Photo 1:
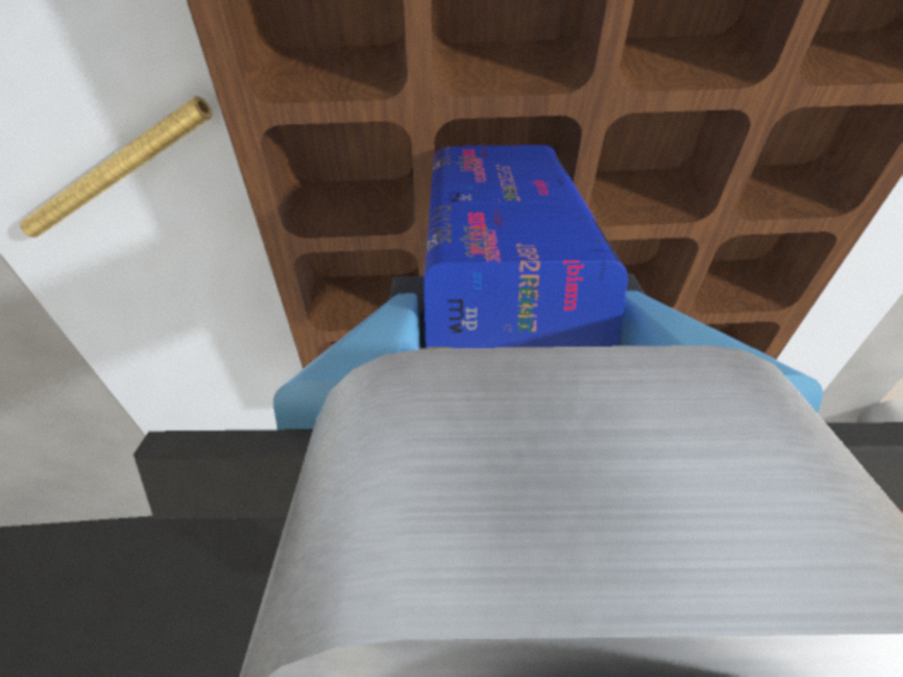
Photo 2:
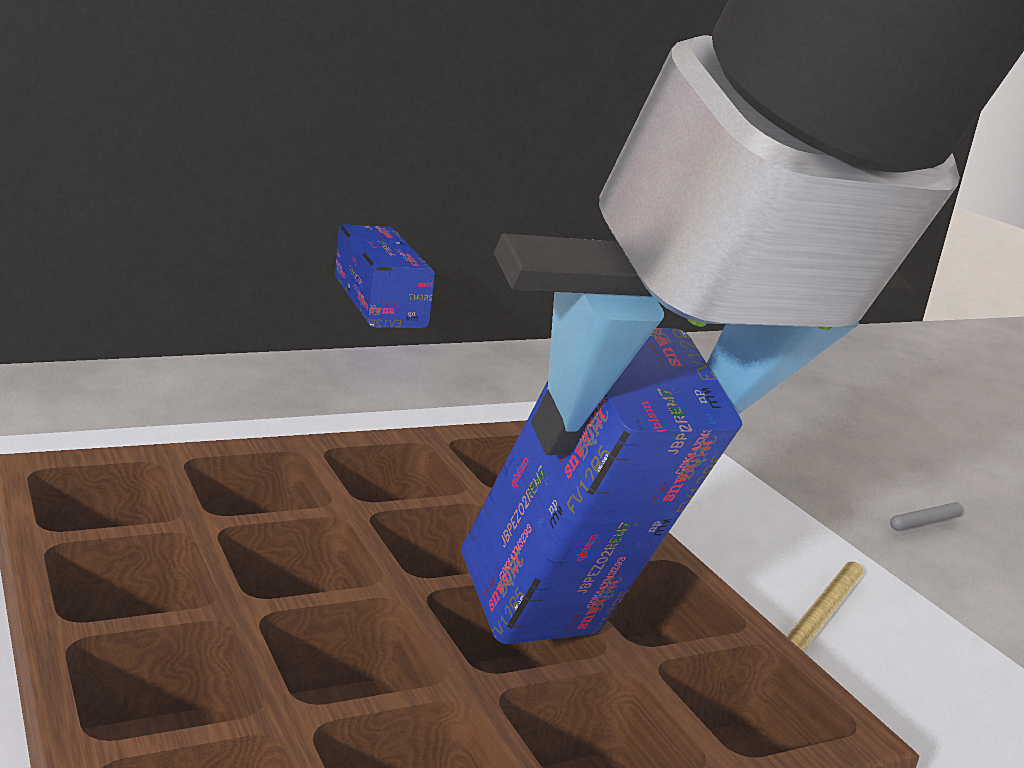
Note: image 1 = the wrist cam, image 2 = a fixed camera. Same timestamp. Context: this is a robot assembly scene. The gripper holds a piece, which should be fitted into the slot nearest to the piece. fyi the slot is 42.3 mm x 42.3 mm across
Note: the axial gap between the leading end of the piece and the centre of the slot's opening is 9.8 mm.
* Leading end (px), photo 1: (493, 205)
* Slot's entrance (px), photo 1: (505, 178)
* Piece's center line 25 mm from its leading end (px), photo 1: (499, 235)
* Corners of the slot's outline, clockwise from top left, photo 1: (433, 119), (586, 114), (564, 228), (436, 233)
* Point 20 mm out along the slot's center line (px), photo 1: (512, 224)
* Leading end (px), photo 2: (531, 587)
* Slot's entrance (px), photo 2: (515, 622)
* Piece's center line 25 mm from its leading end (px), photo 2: (563, 532)
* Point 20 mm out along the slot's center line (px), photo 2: (525, 560)
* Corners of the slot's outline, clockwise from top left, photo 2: (418, 592), (546, 575), (616, 653), (478, 677)
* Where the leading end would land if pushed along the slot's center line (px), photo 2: (526, 616)
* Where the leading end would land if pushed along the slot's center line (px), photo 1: (490, 184)
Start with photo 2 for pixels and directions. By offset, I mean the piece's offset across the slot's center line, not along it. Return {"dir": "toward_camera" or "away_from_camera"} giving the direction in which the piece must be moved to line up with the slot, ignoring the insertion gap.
{"dir": "toward_camera"}
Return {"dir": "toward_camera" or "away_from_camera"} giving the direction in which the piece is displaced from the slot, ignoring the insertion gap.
{"dir": "away_from_camera"}
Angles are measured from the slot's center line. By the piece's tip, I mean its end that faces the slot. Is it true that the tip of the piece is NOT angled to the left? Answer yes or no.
no
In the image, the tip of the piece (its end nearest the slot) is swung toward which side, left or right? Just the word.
left
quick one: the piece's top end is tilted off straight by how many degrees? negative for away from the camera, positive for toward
+19°
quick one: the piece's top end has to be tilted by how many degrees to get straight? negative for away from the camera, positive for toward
-19°
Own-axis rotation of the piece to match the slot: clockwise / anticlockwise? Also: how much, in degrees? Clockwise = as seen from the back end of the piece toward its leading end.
0 deg
